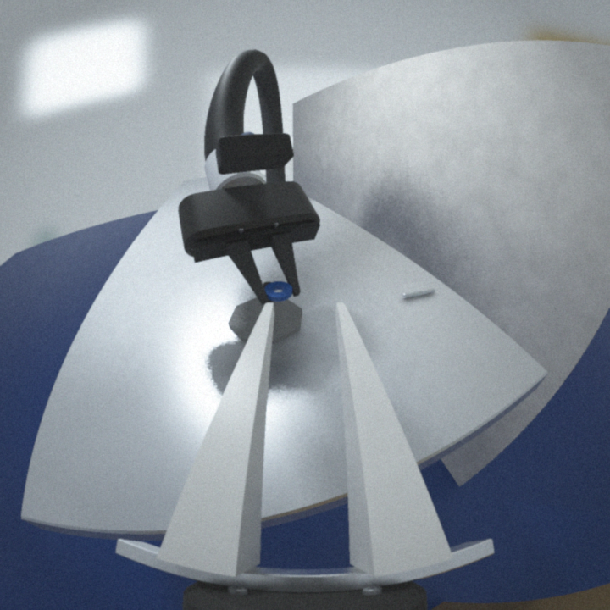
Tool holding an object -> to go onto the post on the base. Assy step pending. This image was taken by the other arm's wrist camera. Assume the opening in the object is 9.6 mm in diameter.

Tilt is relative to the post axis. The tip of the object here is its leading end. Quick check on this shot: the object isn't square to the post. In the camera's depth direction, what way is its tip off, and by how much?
Away from the camera, 6°
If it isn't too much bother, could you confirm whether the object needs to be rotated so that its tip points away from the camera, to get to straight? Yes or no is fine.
No
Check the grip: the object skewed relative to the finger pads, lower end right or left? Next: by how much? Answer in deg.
Unclear from this view: somewhere between 38 degrees left and 11 degrees right. A closer look or another angle would help.
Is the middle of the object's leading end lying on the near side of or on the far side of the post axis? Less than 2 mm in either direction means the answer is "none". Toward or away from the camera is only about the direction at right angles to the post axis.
Near side
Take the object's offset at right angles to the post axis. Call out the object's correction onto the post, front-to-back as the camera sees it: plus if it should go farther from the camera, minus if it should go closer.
+26 mm
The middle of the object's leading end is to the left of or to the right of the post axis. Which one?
Right
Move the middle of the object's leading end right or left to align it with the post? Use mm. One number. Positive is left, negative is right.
9
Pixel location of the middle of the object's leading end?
[278, 293]
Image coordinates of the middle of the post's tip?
[267, 283]
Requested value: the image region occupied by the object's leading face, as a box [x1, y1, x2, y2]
[264, 285, 292, 301]
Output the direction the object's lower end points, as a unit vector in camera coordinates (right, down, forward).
[-0.04, 0.77, 0.63]
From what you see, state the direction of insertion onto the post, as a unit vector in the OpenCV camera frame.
[0.00, 0.83, 0.56]
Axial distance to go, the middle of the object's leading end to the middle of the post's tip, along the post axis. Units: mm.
5 mm
